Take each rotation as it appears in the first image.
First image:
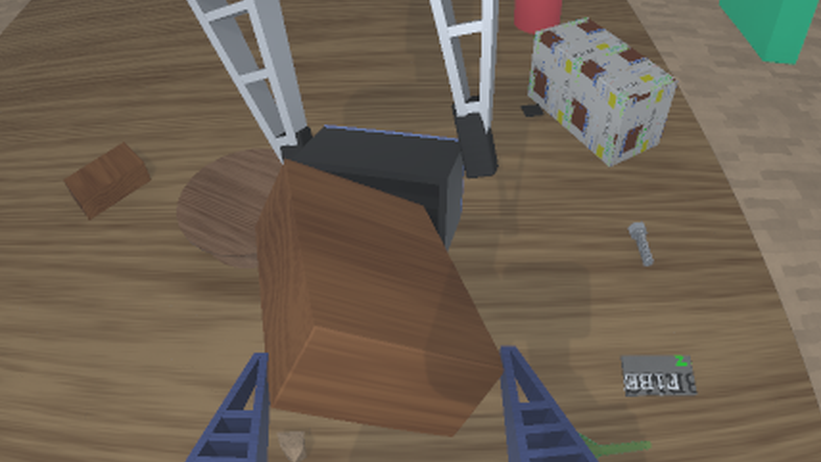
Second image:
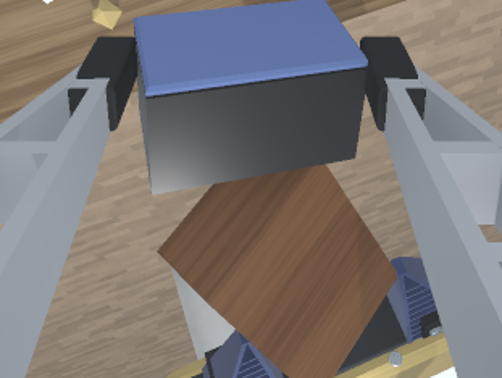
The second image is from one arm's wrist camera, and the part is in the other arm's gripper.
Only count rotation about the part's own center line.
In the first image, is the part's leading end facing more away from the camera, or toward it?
away
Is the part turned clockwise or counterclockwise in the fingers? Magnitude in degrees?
clockwise, 28 degrees
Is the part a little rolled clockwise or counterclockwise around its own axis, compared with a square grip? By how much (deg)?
clockwise, 28 degrees
